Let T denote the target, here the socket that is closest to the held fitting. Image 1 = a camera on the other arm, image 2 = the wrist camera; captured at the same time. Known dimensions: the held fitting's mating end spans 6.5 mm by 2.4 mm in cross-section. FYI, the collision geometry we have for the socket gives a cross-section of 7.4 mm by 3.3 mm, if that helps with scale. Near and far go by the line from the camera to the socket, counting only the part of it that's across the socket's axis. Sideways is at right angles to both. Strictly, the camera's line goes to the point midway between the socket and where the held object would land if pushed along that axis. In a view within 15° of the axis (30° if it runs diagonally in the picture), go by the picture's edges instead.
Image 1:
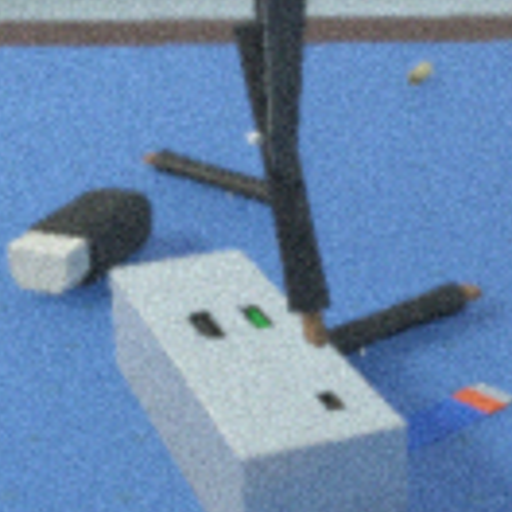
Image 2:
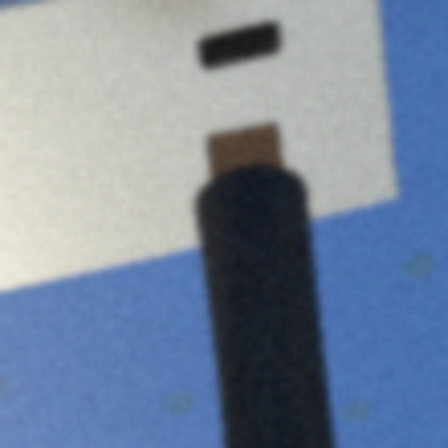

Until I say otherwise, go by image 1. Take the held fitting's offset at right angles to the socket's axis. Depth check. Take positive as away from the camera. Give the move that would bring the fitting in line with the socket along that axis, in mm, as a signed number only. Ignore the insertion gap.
-2
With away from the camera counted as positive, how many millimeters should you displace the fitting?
-2 mm
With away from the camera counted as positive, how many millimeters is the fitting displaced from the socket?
2 mm
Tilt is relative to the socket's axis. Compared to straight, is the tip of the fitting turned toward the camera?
Yes
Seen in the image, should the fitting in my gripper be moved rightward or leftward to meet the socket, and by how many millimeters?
Rightward, 2 mm
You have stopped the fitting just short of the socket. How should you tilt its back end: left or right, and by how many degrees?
Right, 9.7°
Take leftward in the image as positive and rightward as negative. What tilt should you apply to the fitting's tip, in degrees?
9.7°
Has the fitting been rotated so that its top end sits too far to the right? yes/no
no
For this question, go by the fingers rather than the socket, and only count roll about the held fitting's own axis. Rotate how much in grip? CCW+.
-17.0°
